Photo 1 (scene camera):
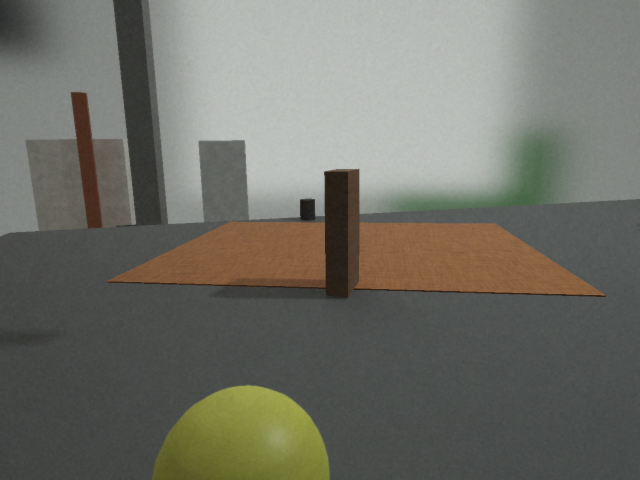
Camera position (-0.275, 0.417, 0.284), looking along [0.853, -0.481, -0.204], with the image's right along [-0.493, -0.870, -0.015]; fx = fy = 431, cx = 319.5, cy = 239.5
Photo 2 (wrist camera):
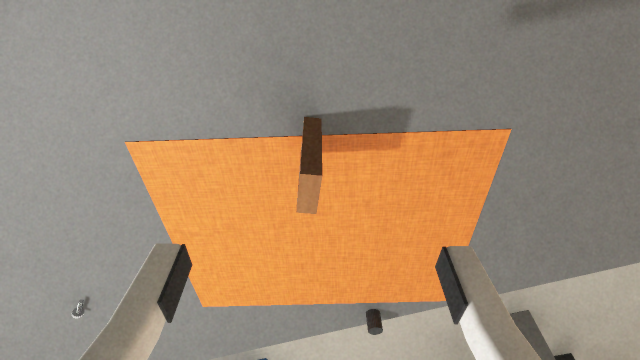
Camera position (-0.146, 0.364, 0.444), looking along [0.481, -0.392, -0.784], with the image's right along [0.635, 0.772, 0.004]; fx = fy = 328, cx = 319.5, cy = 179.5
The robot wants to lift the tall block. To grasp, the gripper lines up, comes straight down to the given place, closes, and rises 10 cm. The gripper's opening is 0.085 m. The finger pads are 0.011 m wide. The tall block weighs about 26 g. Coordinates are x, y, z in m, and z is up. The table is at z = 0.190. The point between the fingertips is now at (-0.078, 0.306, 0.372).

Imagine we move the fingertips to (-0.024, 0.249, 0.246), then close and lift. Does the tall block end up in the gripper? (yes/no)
yes

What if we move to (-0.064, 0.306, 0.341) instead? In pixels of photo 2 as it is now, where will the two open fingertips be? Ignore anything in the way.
(236, 212) and (431, 214)

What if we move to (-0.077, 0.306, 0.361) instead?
(200, 231) and (430, 234)

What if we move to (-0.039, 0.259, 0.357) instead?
(205, 307) and (378, 308)

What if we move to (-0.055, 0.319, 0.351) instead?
(270, 228) and (477, 230)

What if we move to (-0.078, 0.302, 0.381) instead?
(172, 282) and (433, 284)

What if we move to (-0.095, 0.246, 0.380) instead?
(42, 315) and (274, 316)
